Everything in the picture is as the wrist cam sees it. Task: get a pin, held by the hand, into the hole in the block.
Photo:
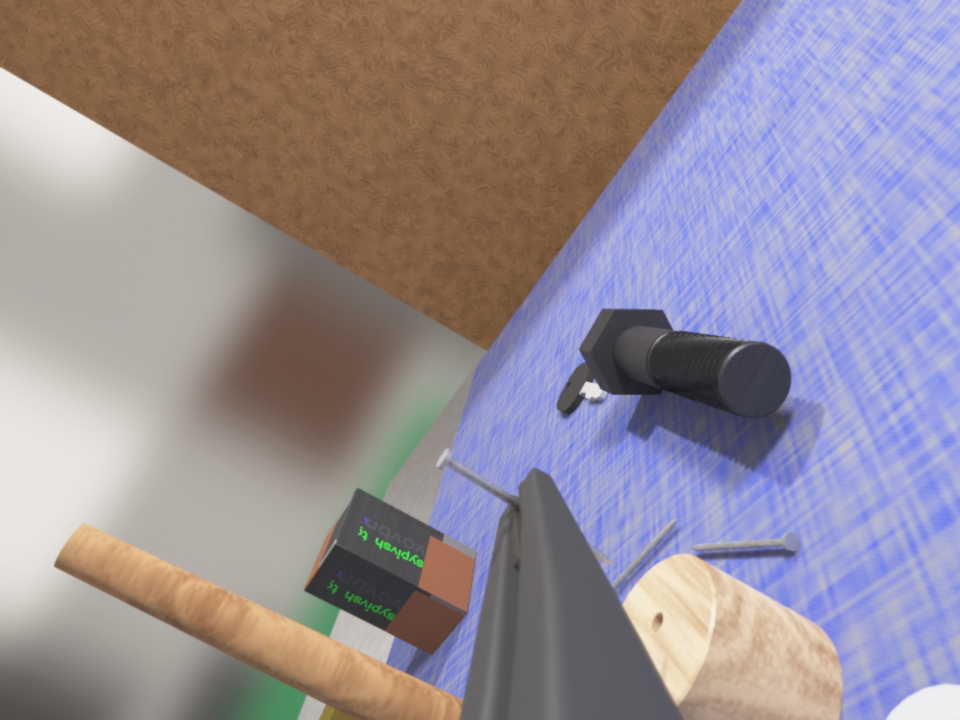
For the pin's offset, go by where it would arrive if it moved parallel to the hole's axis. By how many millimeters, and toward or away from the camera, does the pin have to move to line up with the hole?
2.2 mm away from the camera.
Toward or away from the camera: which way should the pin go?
Away from the camera
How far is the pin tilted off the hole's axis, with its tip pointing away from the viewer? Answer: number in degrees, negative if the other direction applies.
1
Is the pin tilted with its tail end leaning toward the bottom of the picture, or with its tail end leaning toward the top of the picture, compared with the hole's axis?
up
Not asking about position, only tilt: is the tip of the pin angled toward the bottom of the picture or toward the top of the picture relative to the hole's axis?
down
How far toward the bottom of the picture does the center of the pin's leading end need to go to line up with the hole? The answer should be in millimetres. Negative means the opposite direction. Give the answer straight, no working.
5.9
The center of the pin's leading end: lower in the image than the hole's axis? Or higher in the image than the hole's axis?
higher
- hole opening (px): [656, 622]
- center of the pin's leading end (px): [613, 564]
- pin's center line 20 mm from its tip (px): [526, 510]
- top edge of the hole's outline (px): [660, 613]
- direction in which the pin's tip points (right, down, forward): [0.82, 0.54, 0.16]
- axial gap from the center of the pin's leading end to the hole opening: 14.3 mm
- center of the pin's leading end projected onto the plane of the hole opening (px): [674, 597]
